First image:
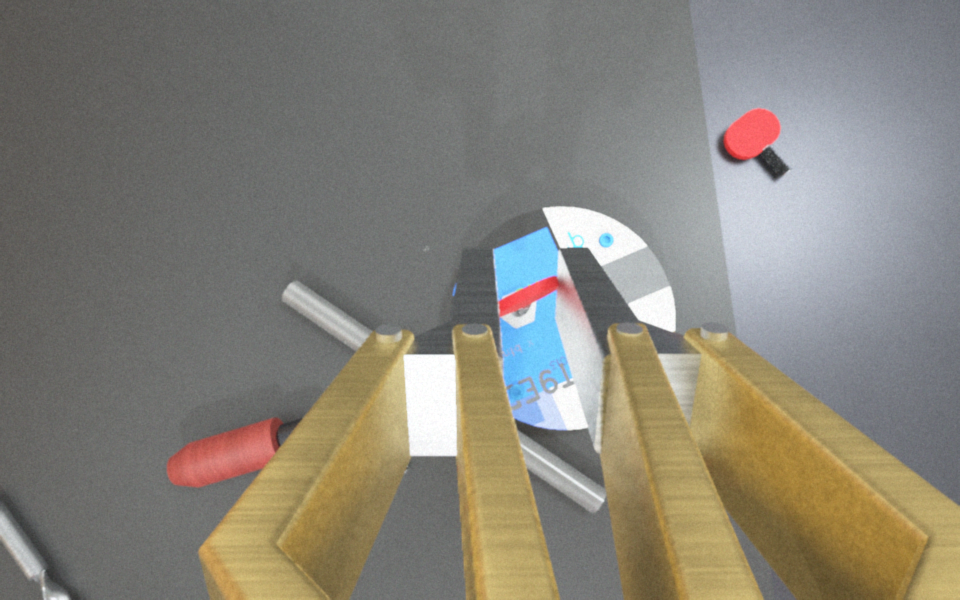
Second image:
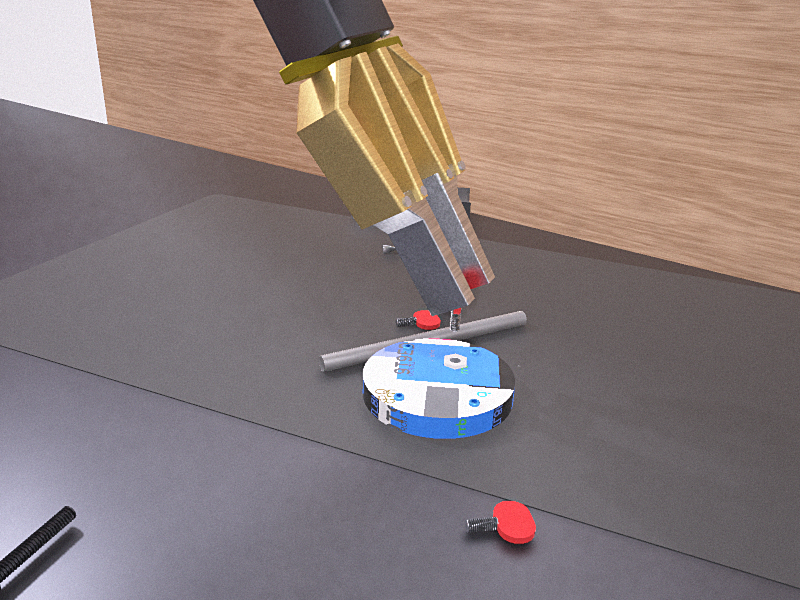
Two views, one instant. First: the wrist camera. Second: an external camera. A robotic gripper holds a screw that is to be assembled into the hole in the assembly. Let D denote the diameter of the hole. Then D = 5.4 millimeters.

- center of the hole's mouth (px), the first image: (518, 308)
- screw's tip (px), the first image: (520, 307)
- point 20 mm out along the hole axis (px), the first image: (519, 301)
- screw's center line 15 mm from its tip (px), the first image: (524, 299)
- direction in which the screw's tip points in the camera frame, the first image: [-0.01, 0.18, 0.98]
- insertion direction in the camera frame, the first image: [0.05, 0.13, 0.99]
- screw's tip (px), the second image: (454, 329)
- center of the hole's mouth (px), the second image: (455, 359)
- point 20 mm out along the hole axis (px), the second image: (458, 324)
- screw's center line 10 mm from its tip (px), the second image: (456, 311)
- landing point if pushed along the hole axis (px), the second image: (452, 359)
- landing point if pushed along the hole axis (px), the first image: (519, 313)
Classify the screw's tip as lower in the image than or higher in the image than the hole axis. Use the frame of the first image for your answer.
lower
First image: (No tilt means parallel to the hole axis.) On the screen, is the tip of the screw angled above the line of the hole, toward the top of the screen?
No
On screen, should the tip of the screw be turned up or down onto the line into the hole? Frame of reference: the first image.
up
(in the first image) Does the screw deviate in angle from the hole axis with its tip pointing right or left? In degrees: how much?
3 degrees left
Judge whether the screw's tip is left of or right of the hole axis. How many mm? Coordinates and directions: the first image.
0.6 mm right
